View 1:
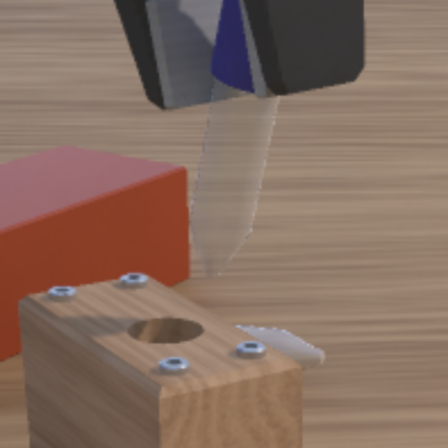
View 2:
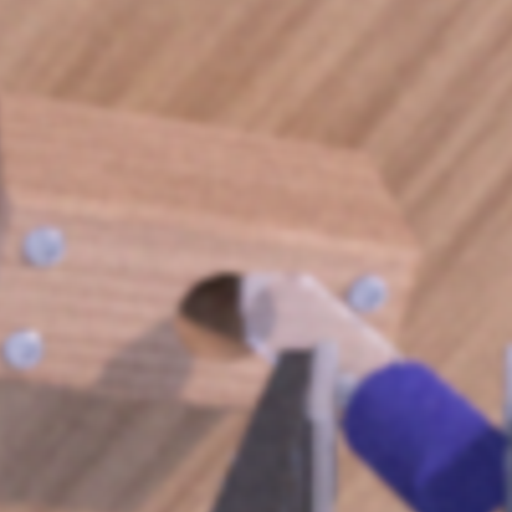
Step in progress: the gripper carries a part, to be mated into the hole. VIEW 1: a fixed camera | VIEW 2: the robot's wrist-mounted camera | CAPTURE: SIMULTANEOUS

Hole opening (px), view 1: [165, 330]
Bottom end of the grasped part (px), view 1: [210, 274]
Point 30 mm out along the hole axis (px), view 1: [157, 133]
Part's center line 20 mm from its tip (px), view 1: [233, 156]
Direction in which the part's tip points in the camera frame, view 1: [-0.23, 0.76, 0.61]
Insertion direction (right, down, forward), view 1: [-0.02, 0.88, 0.47]
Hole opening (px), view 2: [225, 318]
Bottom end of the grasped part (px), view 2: [251, 283]
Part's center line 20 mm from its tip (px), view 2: [334, 359]
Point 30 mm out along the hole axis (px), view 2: [265, 447]
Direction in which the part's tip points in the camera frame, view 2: [-0.49, -0.37, 0.79]
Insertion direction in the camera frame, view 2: [-0.22, -0.41, 0.88]
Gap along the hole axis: 7.7 mm
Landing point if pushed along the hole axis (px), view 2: [242, 255]
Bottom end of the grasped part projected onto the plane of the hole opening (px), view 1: [211, 321]

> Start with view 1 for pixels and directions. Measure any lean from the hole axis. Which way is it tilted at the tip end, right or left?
left

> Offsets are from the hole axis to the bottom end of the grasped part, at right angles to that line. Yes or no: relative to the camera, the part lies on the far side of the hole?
Yes

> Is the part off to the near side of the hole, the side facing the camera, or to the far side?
far

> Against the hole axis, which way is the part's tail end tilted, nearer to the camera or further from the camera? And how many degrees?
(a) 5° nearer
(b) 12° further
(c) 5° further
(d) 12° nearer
d

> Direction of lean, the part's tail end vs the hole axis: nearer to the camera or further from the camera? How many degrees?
12° nearer

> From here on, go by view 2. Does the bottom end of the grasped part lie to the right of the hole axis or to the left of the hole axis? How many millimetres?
4.0 mm right

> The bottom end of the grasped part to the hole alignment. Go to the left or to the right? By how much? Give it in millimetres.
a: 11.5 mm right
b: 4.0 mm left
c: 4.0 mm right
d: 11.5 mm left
b
